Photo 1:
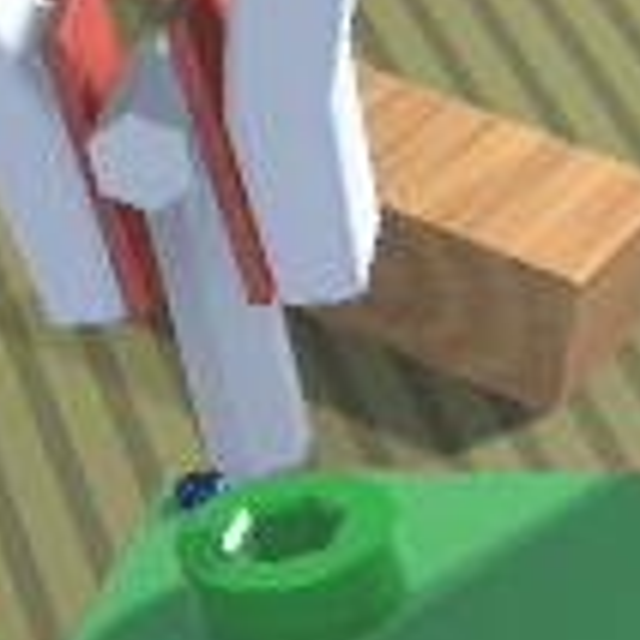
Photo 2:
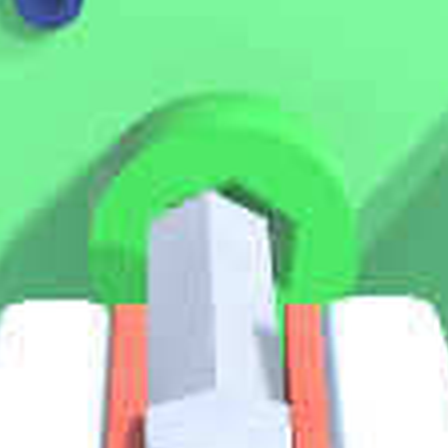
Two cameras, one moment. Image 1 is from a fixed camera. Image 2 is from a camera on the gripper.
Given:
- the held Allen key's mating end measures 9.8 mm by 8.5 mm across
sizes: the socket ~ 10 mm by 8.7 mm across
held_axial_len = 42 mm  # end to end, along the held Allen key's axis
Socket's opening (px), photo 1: (285,528)
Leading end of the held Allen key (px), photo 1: (262,455)
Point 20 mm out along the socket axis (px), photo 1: (237,339)
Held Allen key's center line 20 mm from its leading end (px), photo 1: (214,266)
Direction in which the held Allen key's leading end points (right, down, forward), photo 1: [0.28, 0.90, 0.32]
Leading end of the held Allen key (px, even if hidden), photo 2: (208,249)
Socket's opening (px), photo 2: (224,251)
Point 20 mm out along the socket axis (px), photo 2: (231,368)
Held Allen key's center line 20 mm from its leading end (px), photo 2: (213,369)
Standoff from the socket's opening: 6.1 mm
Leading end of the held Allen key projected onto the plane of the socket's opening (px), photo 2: (206,216)
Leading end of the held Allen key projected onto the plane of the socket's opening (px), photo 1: (276,512)
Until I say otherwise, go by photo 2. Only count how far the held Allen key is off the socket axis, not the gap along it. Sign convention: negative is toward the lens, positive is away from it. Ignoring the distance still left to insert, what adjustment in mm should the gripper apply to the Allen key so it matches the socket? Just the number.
2.9
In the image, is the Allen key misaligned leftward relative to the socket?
Yes
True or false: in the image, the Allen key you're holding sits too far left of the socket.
True
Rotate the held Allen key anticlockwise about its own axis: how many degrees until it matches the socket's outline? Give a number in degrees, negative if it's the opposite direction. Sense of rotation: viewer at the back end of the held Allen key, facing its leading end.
-8
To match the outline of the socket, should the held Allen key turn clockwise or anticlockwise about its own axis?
Clockwise
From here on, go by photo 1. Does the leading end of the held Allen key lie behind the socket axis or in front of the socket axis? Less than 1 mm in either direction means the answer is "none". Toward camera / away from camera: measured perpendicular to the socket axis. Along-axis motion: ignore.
Behind
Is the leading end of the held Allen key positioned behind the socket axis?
Yes
